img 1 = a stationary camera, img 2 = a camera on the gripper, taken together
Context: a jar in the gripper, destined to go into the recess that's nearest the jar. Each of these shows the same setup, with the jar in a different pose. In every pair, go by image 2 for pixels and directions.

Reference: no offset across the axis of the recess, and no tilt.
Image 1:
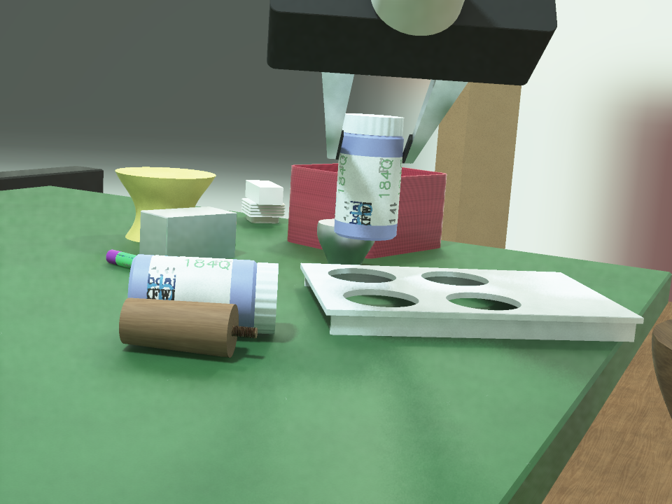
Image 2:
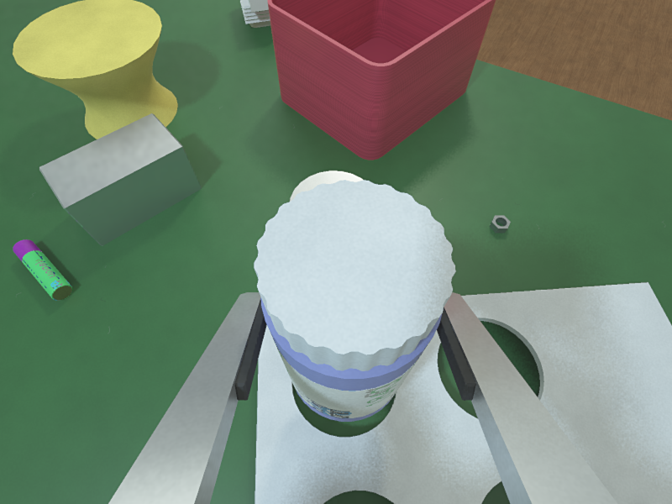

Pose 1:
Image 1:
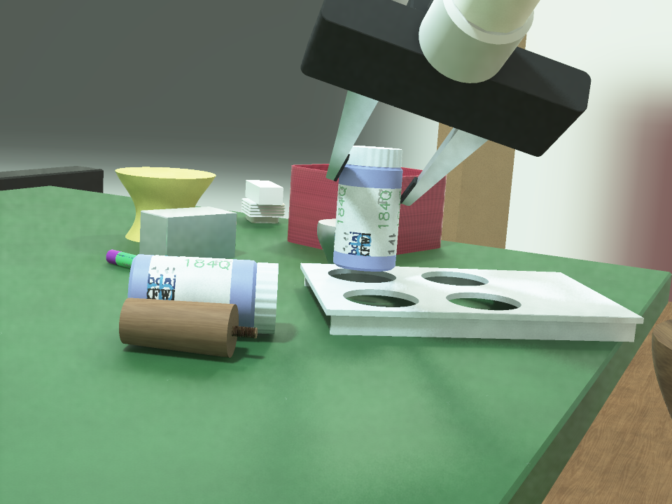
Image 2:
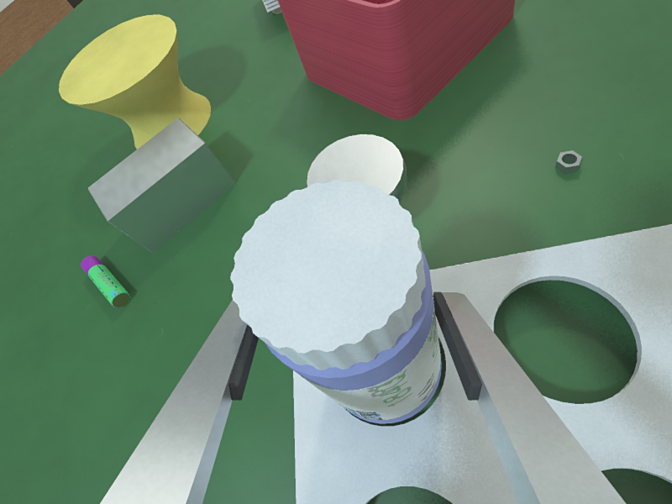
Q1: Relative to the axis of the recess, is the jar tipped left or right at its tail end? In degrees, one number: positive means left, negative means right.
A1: 0

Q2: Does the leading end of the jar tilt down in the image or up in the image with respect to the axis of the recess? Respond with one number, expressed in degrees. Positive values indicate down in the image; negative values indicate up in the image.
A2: 2

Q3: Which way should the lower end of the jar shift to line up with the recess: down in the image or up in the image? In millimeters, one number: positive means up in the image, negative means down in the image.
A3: 2

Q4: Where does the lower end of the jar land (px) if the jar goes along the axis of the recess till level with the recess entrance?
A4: (386, 367)

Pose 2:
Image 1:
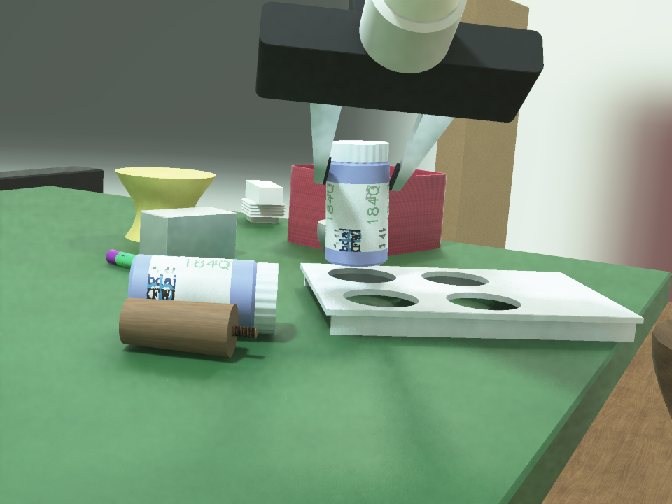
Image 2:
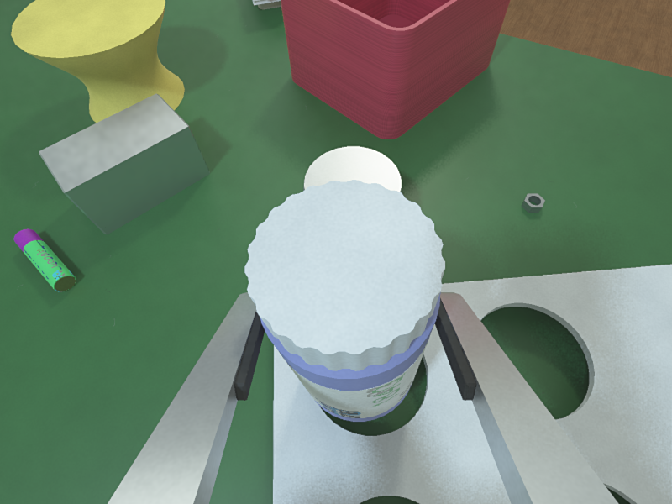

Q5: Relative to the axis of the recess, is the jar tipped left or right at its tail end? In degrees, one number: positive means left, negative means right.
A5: 3

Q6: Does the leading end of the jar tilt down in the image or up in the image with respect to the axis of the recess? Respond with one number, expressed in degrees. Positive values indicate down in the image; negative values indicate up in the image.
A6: 0

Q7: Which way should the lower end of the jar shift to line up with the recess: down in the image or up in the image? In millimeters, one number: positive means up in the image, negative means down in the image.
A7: -1

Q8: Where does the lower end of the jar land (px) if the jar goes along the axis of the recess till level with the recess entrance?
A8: (357, 368)

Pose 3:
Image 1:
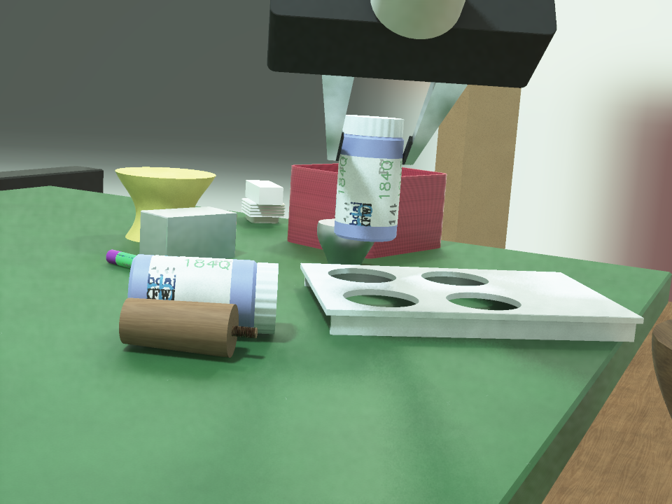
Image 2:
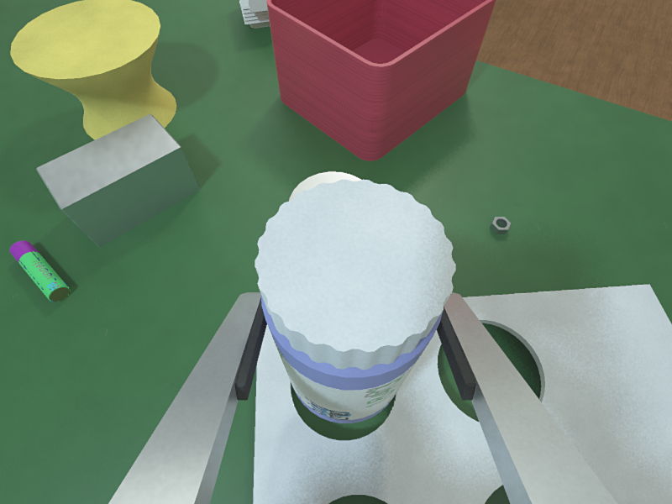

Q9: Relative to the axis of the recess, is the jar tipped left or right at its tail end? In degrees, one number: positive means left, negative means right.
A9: 0

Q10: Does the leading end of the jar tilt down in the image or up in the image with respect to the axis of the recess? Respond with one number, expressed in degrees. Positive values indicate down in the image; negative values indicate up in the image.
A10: 1

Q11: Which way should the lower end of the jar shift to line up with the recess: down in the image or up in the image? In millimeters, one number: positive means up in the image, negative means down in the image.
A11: -1

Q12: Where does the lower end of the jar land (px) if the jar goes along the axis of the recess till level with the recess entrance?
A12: (343, 379)
